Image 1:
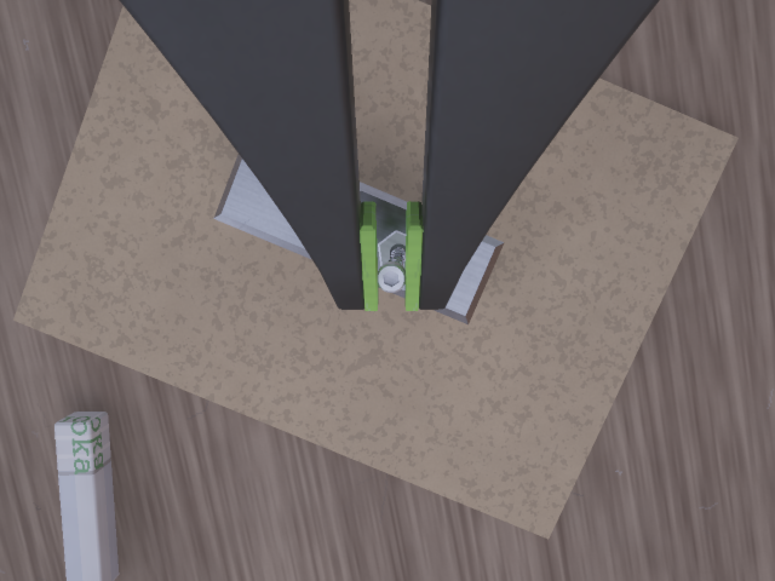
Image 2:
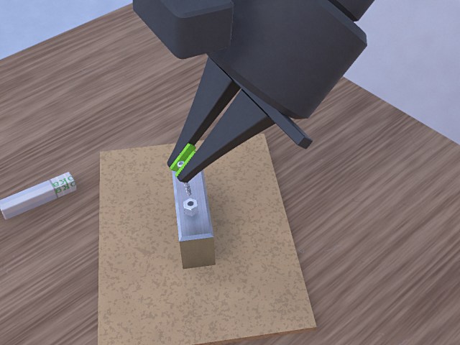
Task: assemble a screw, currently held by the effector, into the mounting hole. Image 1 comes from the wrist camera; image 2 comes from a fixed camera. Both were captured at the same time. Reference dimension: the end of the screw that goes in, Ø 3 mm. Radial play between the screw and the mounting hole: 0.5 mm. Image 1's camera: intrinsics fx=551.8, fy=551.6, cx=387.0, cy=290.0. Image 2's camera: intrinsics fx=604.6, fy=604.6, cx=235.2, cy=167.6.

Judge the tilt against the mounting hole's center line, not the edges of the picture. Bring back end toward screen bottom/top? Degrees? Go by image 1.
Toward screen top, 6°
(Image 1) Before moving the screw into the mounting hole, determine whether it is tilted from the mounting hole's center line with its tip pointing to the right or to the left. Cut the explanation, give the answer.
Right
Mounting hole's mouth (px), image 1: [398, 253]
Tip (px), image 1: [398, 254]
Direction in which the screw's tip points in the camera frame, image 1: [0.07, -0.20, 0.98]
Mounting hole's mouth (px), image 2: [190, 203]
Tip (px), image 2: [189, 194]
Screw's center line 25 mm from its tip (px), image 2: [181, 166]
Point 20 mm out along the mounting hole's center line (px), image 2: [188, 181]
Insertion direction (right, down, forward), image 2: [0.01, 0.70, 0.71]
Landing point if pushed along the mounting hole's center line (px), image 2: [190, 203]
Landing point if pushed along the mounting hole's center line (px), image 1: [398, 253]
